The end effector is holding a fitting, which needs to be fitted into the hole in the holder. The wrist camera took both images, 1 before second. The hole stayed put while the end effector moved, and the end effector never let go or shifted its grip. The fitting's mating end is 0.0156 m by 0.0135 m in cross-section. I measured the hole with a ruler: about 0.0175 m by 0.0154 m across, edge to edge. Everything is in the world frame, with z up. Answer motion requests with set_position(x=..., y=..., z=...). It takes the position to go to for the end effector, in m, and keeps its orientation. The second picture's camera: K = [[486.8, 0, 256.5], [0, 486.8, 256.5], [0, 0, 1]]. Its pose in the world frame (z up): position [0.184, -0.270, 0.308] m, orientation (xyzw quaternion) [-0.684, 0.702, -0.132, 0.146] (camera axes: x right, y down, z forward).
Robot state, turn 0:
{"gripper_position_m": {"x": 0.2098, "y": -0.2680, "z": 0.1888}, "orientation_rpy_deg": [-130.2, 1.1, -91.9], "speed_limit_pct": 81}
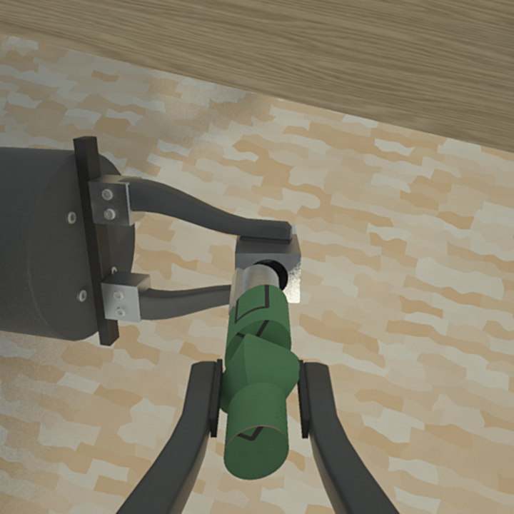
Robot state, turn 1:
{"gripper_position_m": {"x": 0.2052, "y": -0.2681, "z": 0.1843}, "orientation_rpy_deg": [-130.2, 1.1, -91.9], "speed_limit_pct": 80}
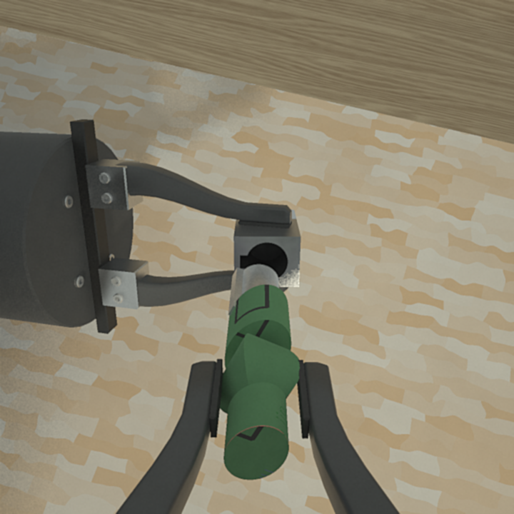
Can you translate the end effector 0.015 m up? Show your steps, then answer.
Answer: Now at {"x": 0.2052, "y": -0.2681, "z": 0.1843}
Move by {"x": 0.0000, "y": 0.0000, "z": 0.0150}
x: 0.2052 + 0.0000 = 0.2052
y: -0.2681 + 0.0000 = -0.2681
z: 0.1843 + 0.0150 = 0.1993
Answer: set_position(x=0.2052, y=-0.2681, z=0.1993)
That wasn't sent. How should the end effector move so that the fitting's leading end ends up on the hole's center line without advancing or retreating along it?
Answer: set_position(x=0.2059, y=-0.2711, z=0.1850)
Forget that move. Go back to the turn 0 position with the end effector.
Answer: set_position(x=0.2098, y=-0.2680, z=0.1888)
